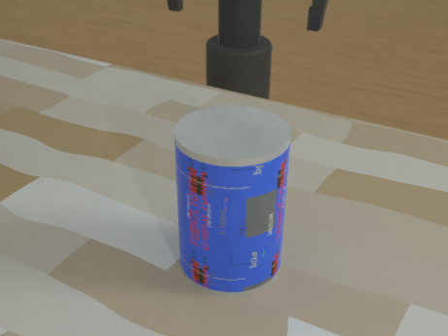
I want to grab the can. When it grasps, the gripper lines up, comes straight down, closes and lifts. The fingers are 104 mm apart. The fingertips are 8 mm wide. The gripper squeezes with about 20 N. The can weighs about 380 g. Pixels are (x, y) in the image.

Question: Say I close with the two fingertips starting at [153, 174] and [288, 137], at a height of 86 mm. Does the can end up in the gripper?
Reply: Yes
